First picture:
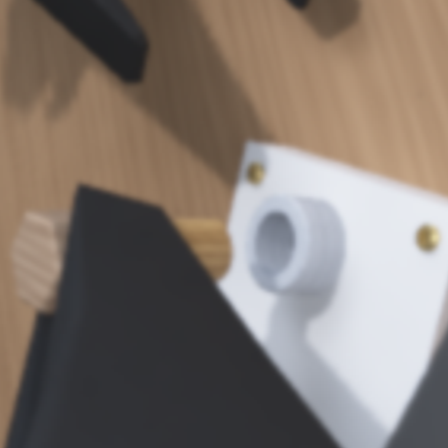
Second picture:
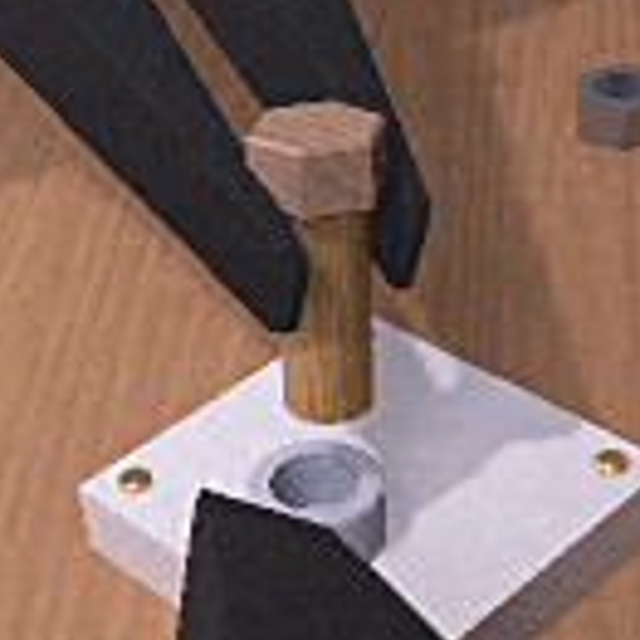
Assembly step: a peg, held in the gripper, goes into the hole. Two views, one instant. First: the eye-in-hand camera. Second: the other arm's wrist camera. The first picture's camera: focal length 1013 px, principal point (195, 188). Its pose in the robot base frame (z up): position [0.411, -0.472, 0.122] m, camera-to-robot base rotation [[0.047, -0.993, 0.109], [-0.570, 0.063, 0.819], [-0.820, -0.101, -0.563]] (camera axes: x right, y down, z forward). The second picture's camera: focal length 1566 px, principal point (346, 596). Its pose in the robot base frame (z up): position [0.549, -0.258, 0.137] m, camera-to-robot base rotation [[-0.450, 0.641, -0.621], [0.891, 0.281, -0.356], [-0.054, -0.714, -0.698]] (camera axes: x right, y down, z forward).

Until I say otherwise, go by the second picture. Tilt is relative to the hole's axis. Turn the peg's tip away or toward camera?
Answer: away

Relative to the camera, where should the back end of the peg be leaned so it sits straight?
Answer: Toward the camera

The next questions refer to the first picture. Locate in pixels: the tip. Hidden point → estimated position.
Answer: (213, 250)

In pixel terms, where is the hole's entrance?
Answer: (274, 243)

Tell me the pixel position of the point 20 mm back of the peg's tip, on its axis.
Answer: (112, 256)

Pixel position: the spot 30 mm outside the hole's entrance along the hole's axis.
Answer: (125, 229)

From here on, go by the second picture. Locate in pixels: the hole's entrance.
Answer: (314, 481)

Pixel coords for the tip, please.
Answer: (329, 401)

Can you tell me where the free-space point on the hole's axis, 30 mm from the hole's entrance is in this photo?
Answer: (296, 274)

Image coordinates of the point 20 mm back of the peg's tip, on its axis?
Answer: (321, 245)

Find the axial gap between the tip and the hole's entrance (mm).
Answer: 11.6

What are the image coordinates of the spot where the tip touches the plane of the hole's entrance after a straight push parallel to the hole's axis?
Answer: (334, 475)

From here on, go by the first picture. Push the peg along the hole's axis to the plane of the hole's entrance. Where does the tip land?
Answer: (267, 254)
